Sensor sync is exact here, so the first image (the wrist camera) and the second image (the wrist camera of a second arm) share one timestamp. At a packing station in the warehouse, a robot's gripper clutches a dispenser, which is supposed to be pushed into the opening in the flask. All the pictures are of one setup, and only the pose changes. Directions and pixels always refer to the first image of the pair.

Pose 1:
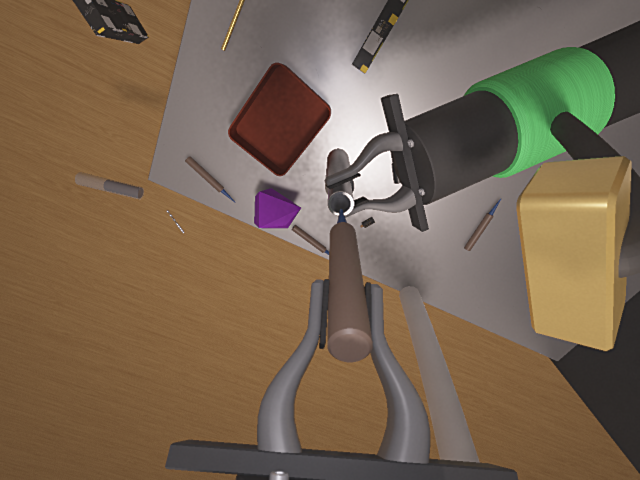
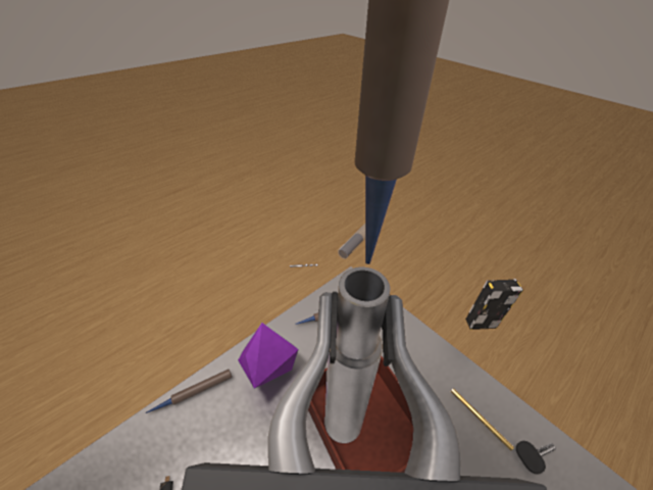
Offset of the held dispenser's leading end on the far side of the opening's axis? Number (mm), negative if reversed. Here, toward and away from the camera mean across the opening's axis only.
0
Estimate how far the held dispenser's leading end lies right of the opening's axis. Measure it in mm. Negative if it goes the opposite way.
0
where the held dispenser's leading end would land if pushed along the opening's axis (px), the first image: (340, 204)

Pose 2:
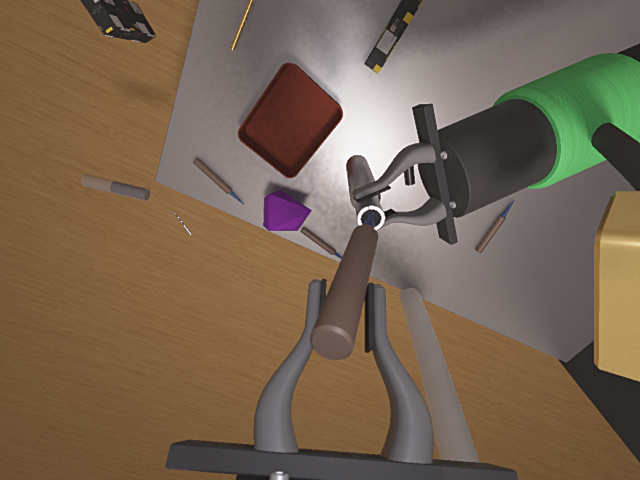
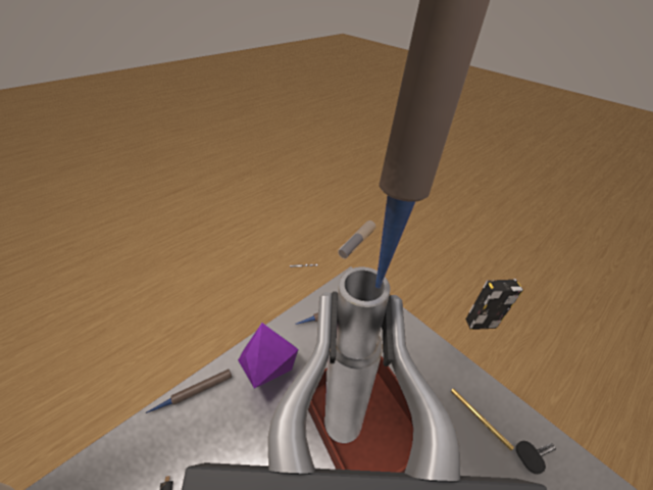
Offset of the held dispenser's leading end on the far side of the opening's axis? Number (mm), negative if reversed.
-4
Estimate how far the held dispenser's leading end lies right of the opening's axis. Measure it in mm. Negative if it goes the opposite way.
2
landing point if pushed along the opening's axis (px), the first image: (372, 212)
